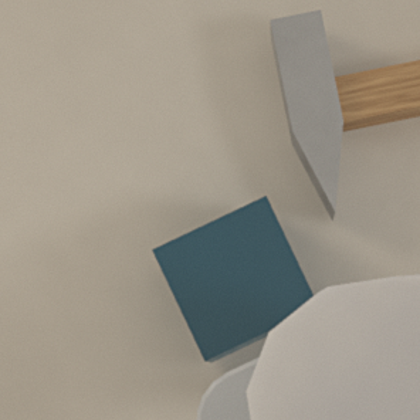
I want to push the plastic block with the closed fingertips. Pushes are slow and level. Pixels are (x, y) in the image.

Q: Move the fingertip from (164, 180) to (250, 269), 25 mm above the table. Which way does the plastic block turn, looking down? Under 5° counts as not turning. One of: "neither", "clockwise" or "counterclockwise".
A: clockwise
